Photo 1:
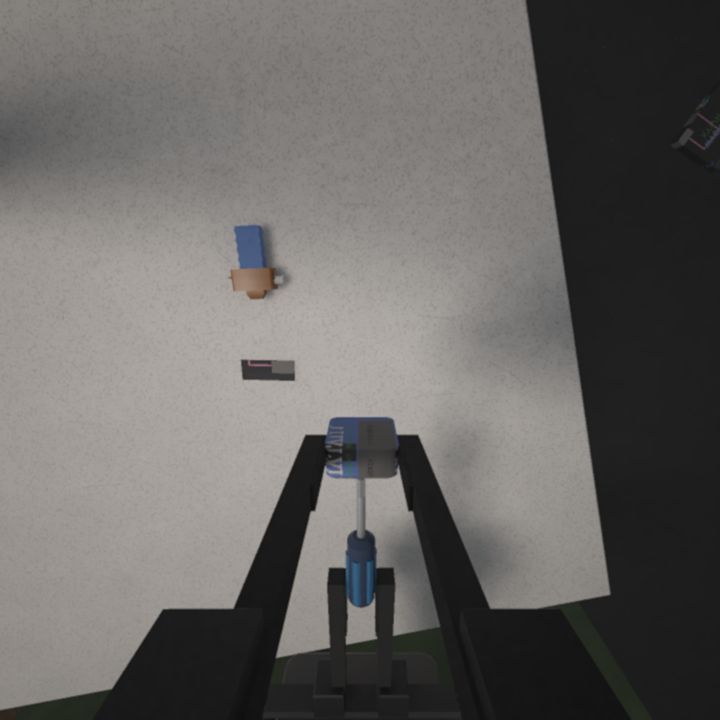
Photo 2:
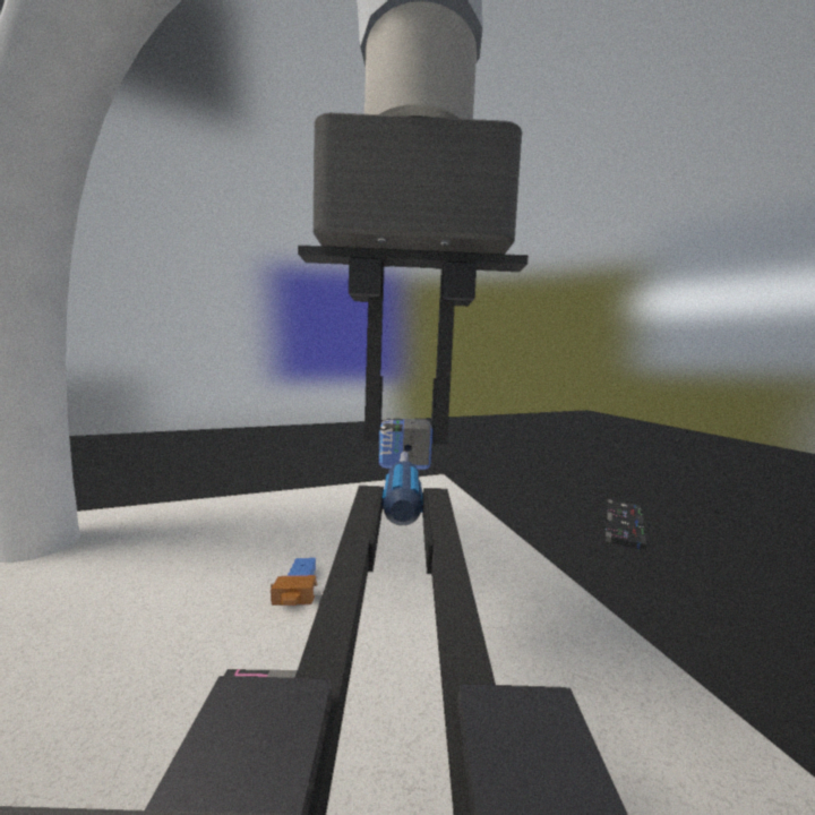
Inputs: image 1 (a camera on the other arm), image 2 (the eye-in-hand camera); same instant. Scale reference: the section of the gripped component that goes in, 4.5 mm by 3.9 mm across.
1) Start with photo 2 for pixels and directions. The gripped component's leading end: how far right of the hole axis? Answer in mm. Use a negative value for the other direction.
-1.8
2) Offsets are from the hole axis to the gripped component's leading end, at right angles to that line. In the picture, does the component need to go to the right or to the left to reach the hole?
It needs to go to the right.
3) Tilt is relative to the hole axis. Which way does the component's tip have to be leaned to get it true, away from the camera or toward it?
Toward
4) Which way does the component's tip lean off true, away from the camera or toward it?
Away
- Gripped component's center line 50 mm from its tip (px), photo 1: (361, 560)
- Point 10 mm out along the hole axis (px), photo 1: (364, 478)
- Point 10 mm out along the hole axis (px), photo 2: (407, 453)
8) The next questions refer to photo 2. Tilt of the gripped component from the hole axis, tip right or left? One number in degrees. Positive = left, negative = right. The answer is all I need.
0.1
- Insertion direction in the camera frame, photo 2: [0.00, -0.21, 0.98]
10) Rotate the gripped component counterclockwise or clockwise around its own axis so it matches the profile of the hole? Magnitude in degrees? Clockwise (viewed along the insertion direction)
Hard to tell from this view: probably between 21.0 deg clockwise and 16.0 deg counterclockwise. A closer look or another angle would help.
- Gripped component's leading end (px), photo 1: (361, 477)
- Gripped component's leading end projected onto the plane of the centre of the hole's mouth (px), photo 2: (404, 449)
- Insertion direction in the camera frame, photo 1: [0.00, -0.95, -0.32]
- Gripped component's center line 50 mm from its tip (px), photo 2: (403, 485)
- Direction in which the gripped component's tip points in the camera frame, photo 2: [0.00, -0.15, 0.99]
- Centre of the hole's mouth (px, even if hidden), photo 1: (364, 461)
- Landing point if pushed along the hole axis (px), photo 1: (361, 459)
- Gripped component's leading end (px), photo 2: (404, 455)
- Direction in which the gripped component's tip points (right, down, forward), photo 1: [0.00, -0.97, -0.26]
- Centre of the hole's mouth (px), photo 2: (407, 448)
